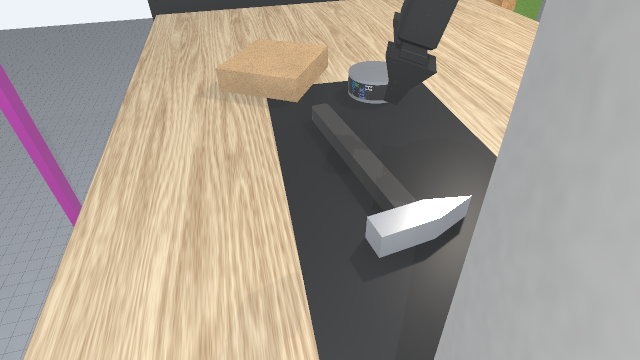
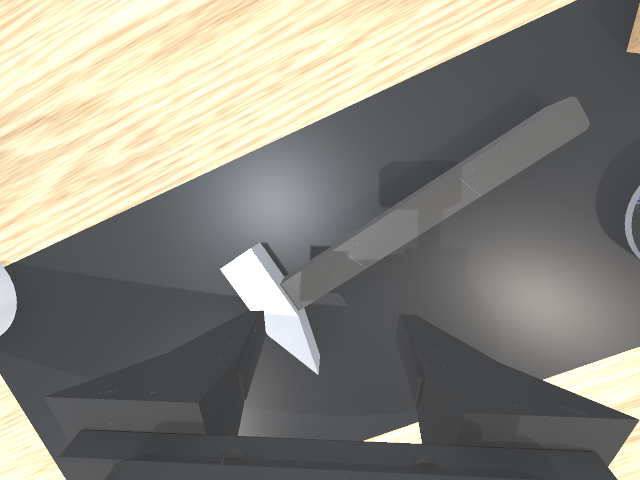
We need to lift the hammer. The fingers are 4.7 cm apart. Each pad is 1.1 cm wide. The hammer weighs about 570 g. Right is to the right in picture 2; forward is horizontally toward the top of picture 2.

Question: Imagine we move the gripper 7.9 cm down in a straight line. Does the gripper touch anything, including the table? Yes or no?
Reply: No
